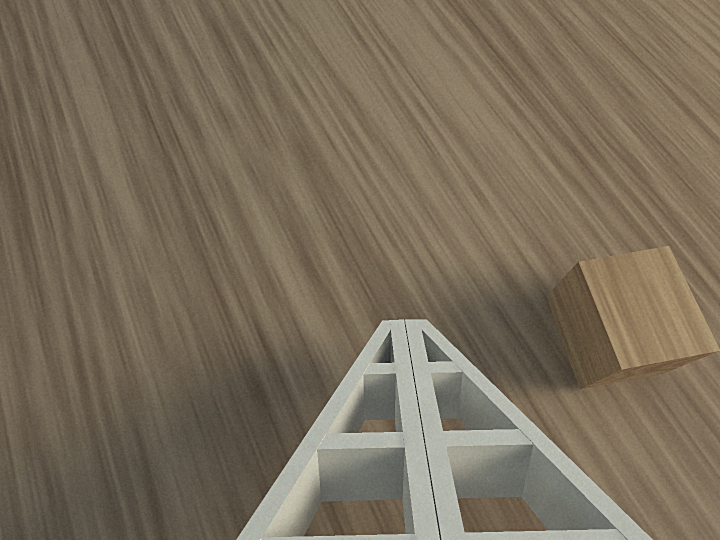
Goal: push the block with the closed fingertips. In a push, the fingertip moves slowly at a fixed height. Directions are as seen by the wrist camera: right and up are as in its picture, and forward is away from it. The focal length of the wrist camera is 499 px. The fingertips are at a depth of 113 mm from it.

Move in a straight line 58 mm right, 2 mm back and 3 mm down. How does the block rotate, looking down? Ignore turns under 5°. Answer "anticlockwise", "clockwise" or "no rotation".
anticlockwise

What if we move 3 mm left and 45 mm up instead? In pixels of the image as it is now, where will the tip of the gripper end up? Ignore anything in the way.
[391, 144]

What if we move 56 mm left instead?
[157, 341]

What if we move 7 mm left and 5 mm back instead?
[375, 344]

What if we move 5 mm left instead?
[381, 341]

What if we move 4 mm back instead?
[405, 343]

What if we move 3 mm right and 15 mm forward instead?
[408, 332]

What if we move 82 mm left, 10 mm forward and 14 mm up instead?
[66, 279]
